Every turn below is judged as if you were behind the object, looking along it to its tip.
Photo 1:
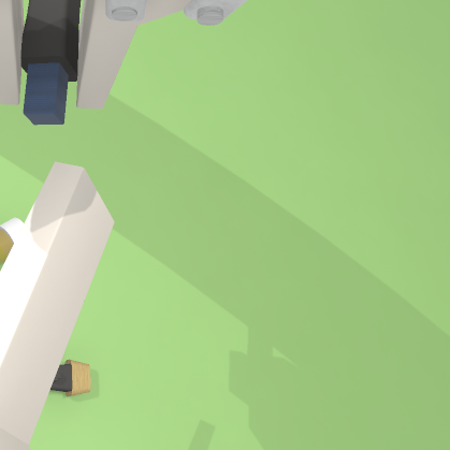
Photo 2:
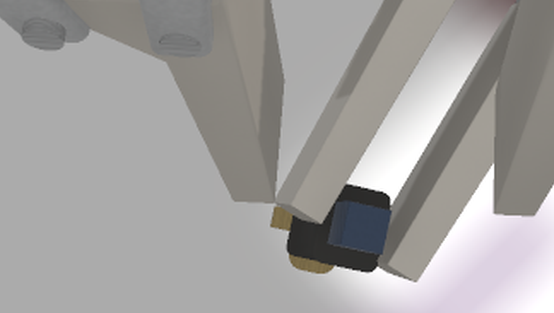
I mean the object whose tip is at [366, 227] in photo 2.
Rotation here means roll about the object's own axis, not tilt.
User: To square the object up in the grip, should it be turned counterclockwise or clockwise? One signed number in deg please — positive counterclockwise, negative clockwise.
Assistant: 19

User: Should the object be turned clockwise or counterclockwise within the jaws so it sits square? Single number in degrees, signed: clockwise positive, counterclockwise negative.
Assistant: -19
